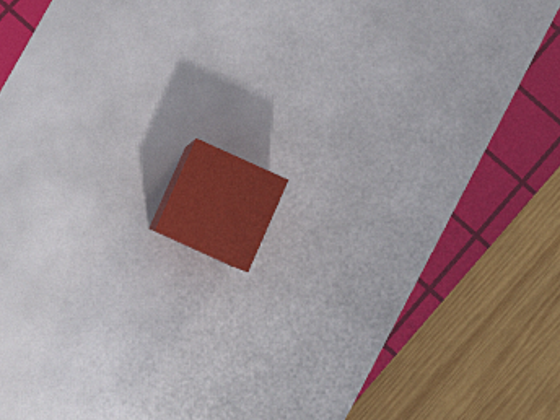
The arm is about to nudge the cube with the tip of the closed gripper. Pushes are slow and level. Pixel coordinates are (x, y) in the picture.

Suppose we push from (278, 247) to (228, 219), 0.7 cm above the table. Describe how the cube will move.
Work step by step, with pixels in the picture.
In the picture, it goes mostly left.
The center of mass is at (214, 205). Projected to the push's height, it's at (209, 206).
The push's line passes through the center of mass.
Pushing left, through the center of mass, slides it with almost no turn.
Answer: It slides along with almost no turn.
